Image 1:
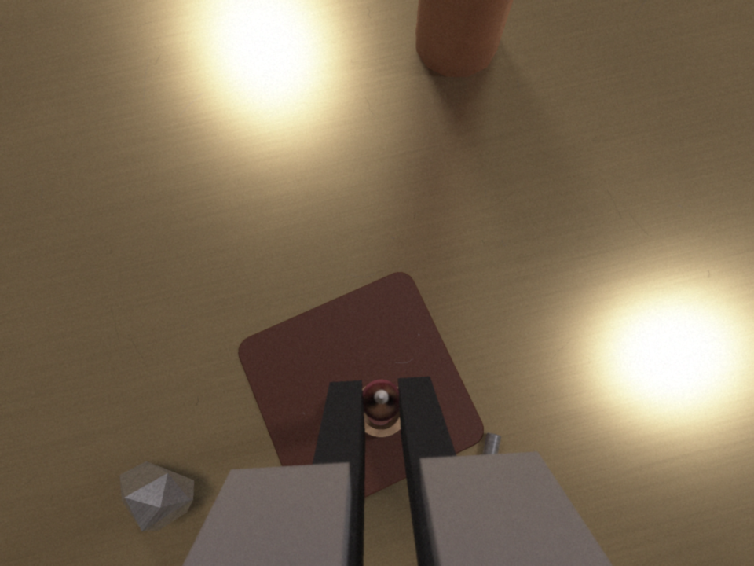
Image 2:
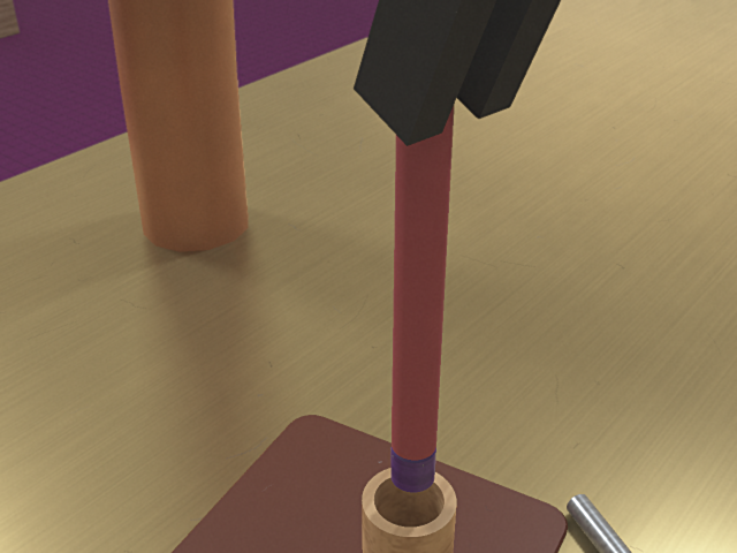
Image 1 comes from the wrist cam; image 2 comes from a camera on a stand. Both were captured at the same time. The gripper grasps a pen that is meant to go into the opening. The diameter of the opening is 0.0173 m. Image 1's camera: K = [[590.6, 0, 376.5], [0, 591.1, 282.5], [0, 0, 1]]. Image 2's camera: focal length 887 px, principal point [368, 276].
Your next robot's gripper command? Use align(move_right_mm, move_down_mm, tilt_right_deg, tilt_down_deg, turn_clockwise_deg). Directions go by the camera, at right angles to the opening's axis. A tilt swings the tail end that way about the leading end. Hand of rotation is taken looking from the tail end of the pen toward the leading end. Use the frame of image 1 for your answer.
align(0.4, -1.6, 0, 0, 0)
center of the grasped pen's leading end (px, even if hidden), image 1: [380, 412]
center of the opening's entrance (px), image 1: [381, 408]
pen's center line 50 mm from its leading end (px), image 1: [380, 407]
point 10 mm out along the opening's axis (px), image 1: [381, 408]
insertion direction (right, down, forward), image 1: [0.00, 0.24, 0.97]
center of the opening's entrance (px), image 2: [409, 499]
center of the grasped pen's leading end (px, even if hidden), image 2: [412, 478]
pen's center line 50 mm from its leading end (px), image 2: [418, 307]
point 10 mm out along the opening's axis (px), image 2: [410, 470]
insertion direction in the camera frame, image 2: [0.00, 0.84, 0.55]
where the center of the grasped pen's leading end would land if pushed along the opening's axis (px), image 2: [411, 504]
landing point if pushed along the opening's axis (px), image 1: [380, 412]

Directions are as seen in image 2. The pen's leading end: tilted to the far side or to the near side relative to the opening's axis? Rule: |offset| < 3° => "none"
none
